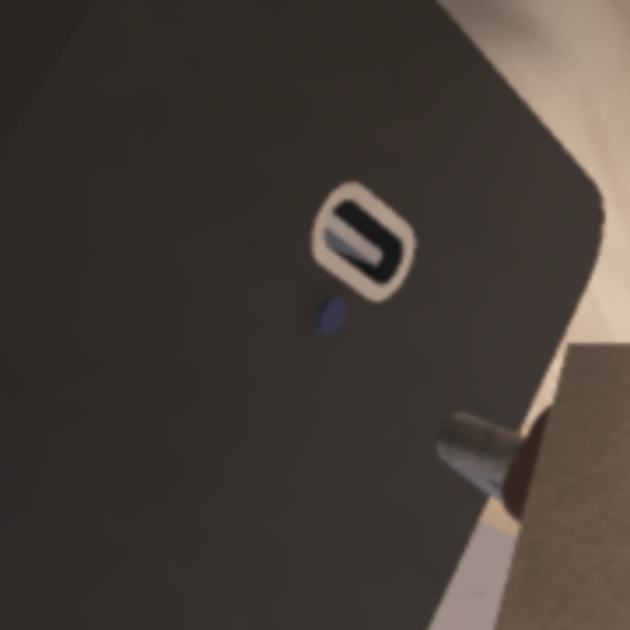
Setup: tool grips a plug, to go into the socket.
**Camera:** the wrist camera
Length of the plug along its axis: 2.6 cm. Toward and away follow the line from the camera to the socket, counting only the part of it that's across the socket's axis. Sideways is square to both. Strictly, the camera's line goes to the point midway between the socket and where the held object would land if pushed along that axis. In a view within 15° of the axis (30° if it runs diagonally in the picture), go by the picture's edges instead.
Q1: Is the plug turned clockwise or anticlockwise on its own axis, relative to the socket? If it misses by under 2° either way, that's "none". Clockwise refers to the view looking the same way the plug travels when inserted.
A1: Clockwise
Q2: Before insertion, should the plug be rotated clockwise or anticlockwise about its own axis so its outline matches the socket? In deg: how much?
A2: Anticlockwise, 5°
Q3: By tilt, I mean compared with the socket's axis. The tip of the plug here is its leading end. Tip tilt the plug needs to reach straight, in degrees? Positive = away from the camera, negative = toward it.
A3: -9°
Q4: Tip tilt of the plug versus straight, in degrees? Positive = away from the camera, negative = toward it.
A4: +9°
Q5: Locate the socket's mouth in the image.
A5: (365,243)
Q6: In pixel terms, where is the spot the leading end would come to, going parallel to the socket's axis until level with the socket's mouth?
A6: (321,392)
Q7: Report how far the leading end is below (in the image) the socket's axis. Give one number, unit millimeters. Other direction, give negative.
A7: 8
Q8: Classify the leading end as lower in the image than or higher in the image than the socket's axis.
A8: Lower
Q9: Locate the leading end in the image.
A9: (477,456)
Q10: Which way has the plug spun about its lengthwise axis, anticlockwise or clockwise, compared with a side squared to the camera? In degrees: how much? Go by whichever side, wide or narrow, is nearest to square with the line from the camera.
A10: Clockwise, 10°
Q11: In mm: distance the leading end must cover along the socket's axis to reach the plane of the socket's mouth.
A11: 10 mm
